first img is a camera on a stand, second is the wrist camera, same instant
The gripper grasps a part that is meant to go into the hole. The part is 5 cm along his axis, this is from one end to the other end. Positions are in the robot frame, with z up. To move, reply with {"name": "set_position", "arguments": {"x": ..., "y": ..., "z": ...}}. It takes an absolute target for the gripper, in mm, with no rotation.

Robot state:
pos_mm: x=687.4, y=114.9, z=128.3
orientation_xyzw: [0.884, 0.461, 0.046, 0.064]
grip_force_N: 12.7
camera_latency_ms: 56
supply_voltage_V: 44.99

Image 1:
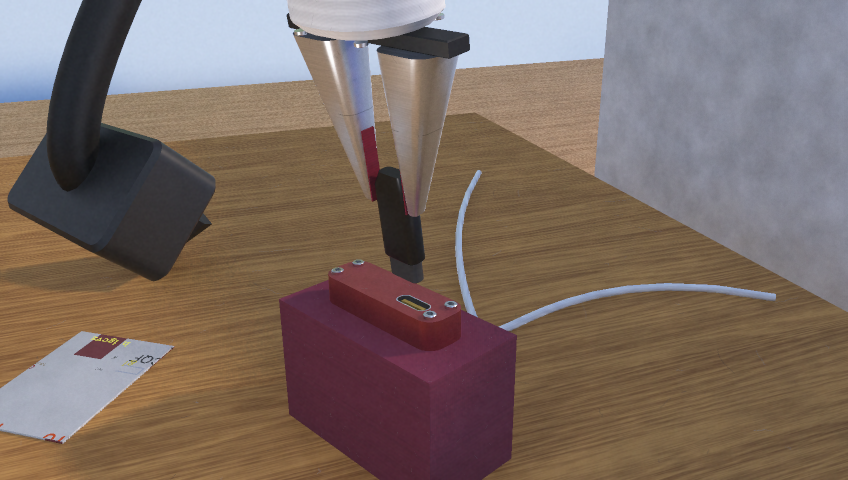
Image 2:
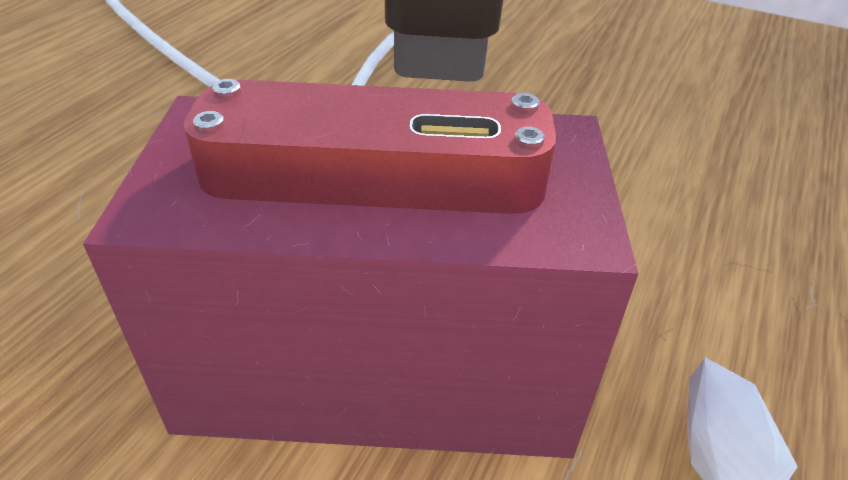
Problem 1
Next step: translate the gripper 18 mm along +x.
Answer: {"name": "set_position", "arguments": {"x": 705.4, "y": 114.9, "z": 128.3}}
